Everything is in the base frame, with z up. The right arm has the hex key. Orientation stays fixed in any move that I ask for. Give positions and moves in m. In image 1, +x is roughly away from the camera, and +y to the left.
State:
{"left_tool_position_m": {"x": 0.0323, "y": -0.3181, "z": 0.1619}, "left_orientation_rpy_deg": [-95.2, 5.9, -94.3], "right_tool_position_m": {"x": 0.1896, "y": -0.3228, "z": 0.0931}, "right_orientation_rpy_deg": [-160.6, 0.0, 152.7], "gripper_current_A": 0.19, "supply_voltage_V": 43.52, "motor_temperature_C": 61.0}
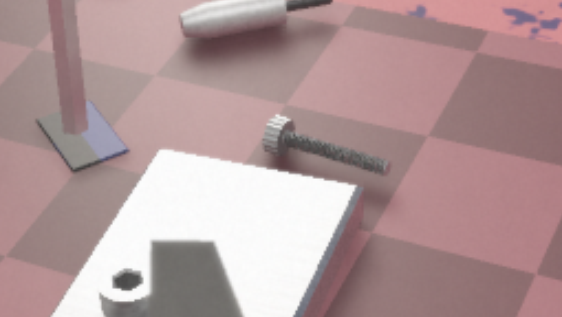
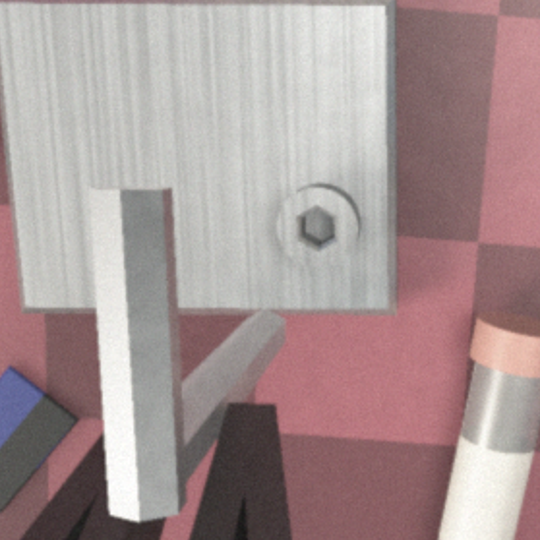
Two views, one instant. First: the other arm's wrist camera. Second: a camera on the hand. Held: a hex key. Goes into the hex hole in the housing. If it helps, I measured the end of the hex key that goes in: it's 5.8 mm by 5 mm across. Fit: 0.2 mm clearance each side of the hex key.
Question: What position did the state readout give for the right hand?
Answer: {"x": 0.1896, "y": -0.3228, "z": 0.0931}
